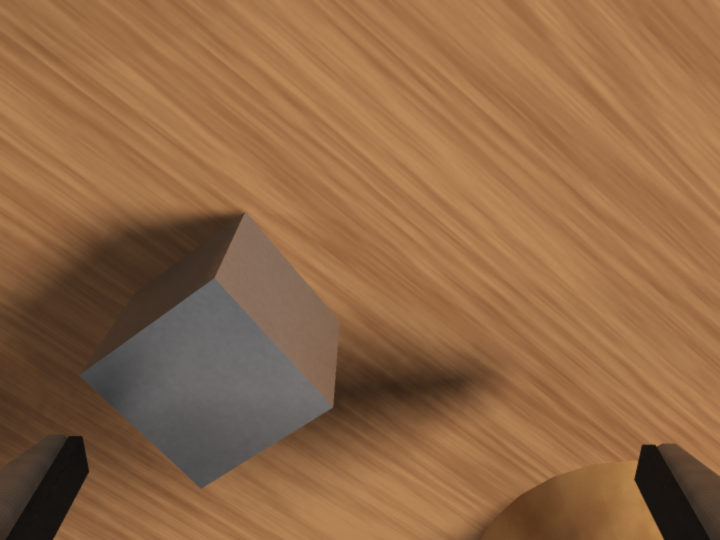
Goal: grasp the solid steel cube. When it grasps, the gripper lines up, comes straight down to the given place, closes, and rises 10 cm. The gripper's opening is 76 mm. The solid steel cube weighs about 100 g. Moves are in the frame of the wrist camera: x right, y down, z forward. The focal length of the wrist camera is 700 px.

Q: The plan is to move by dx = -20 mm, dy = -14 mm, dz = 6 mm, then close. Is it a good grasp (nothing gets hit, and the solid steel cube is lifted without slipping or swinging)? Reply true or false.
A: true
